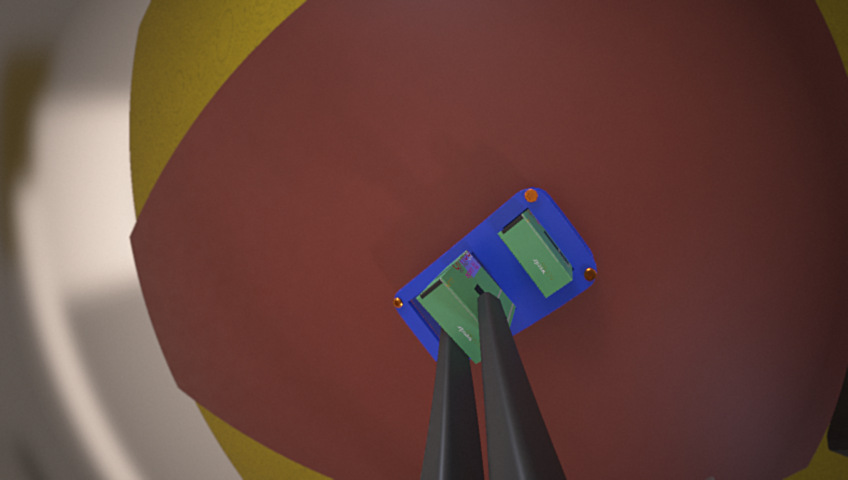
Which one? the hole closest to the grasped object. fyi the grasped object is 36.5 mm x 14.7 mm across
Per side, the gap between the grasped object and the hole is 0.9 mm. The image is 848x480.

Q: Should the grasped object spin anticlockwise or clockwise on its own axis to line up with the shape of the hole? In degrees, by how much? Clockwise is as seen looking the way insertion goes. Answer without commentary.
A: 2 deg clockwise
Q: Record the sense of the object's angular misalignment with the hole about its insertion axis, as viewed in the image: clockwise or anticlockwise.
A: anticlockwise
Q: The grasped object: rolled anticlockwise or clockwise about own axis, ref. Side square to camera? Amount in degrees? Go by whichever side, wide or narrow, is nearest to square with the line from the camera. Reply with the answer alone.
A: 21 deg clockwise
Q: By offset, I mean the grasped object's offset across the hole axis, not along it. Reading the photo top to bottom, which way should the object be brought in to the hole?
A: Toward the bottom
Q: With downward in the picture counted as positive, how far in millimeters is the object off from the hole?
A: -5.7 mm
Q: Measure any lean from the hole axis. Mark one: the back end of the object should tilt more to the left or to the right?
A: left
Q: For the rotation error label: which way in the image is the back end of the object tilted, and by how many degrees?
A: Right, 3°
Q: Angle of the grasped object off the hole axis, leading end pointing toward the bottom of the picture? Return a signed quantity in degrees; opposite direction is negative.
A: -4
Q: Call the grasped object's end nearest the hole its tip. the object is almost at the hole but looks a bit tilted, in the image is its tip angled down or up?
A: its tip is angled up.
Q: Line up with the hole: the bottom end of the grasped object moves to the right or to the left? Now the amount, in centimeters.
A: 0.19 cm left
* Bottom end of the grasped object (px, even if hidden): [480, 286]
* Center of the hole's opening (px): [483, 288]
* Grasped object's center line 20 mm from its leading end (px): [470, 304]
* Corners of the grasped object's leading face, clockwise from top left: [447, 267], [467, 251], [514, 305], [493, 320]
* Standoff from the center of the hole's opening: 1.26 cm
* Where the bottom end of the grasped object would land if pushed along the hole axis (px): [487, 279]
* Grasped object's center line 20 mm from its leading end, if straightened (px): [468, 301]
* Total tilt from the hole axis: 5 deg
